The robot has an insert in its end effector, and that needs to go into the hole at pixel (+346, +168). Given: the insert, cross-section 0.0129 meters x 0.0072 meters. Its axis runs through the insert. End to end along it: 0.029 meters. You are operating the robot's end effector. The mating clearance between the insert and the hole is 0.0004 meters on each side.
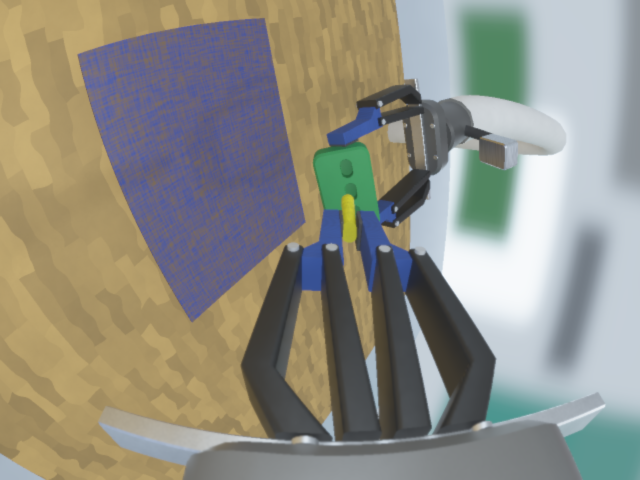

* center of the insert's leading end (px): (347, 204)
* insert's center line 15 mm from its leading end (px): (348, 217)
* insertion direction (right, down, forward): [0.00, -0.51, 0.86]
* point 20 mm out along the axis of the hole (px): (348, 178)
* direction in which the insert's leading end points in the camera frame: [0.02, -0.59, 0.81]
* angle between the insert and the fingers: 9°
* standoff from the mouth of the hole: 40.1 mm
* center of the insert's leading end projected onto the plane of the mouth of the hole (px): (344, 180)
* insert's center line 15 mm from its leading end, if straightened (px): (349, 215)
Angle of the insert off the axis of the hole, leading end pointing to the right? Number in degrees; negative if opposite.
2
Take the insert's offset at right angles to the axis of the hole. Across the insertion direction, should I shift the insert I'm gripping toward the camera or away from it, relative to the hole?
I should shift it toward the camera.
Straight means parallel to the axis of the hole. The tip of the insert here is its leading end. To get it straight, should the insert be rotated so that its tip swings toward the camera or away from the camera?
Away from the camera
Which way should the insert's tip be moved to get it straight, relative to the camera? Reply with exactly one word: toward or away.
away
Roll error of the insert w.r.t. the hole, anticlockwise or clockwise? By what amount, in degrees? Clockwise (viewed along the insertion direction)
9° clockwise
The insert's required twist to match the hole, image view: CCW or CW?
CCW
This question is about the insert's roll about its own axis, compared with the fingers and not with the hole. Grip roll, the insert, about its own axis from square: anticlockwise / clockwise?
anticlockwise
